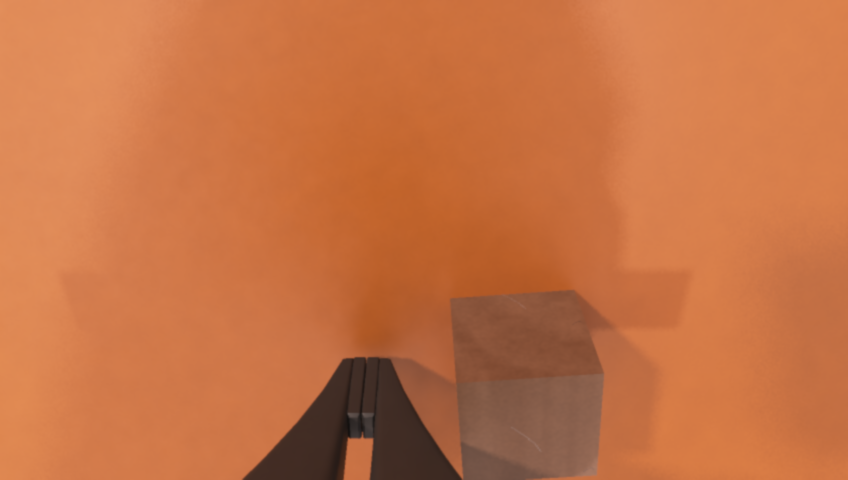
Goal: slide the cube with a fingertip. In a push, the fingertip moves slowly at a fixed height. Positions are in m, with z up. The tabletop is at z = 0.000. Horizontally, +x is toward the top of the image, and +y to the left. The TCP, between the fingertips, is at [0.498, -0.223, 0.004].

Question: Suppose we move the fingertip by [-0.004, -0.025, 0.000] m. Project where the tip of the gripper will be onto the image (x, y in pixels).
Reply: [491, 383]

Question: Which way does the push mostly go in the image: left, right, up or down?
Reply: right

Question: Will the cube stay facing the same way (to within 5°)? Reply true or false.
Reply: false
